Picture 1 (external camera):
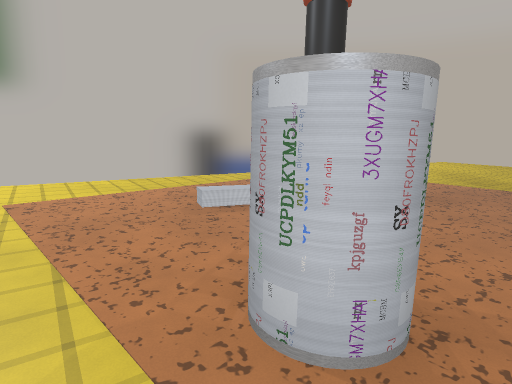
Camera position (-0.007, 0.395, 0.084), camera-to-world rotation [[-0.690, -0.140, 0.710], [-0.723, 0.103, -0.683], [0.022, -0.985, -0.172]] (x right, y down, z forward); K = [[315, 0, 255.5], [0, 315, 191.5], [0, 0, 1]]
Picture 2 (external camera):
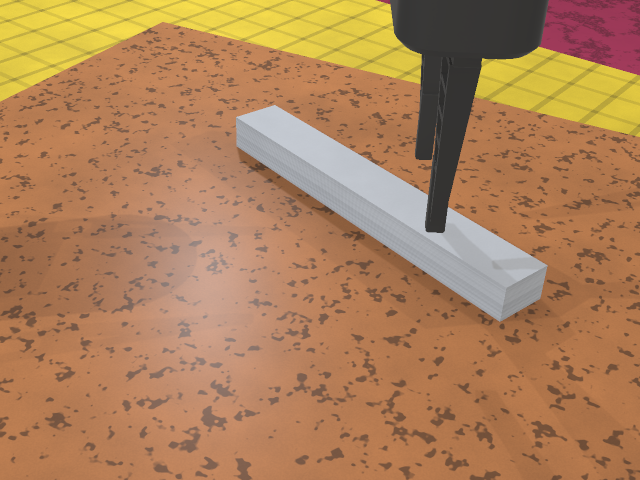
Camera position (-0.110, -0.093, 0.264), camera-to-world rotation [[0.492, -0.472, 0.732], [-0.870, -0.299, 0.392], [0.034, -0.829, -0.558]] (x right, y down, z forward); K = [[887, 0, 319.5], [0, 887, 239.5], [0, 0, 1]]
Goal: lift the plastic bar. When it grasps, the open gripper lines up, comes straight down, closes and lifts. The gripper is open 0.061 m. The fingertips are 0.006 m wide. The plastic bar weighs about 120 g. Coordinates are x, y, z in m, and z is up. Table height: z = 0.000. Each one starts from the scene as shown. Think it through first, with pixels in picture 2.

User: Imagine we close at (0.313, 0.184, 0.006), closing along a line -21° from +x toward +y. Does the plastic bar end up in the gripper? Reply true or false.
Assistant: Open fingertips: (214, 144) and (293, 118)
Their height above the table: 0.006 m
Way in: clear.
The fingers overlap it by 0.014 m from their tips.
Width at the pads: 0.029 m
Once gripped, the pads press on it head-on.
Weight: about 120 g
Center of mass: (371, 197), 0.108 m horizontally from the middle of where it's gripped
The pads can hold that.
Answer: true

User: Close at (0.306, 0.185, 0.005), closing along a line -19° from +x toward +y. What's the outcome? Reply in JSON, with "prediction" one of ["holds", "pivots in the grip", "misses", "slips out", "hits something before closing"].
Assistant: Open fingertips: (208, 149) and (285, 122)
Their height above the table: 0.005 m
Way in: clear.
The fingers overlap it by 0.015 m from their tips.
Width at the pads: 0.029 m
Once gripped, the pads press on it head-on.
Weight: about 120 g
Center of mass: (371, 197), 0.108 m horizontally from the middle of where it's gripped
The pads can hold that.
Answer: {"prediction": "holds"}

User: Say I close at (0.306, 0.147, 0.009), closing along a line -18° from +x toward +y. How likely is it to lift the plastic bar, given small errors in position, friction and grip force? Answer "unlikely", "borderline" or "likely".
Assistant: Open fingertips: (260, 161) and (336, 131)
Their height above the table: 0.009 m
Way in: clear.
The fingers overlap it by 0.011 m from their tips.
Width at the pads: 0.030 m
Once gripped, the pads press on it about 5° from head-on.
Weight: about 120 g
Center of mass: (371, 197), 0.072 m horizontally from the middle of where it's gripped
The pads can hold that.
Answer: likely

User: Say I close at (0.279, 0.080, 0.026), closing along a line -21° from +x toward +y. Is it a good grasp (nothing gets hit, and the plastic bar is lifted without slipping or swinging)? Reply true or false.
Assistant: Open fingertips: (339, 186) and (421, 153)
Their height above the table: 0.026 m
Way in: clear.
Between the pads: nothing. They close 0.006 m short of it.
Answer: false

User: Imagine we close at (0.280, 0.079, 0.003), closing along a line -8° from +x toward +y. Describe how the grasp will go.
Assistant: Open fingertips: (348, 228) and (409, 184)
Their height above the table: 0.003 m
Way in: clear.
The fingers overlap it by 0.017 m from their tips.
Width at the pads: 0.031 m
Once gripped, the pads press on it about 10° from head-on.
Weight: about 120 g
Center of mass: (371, 197), 0.002 m horizontally from the middle of where it's gripped
The pads can hold that.
Answer: It's held firmly, and lifts cleanly.
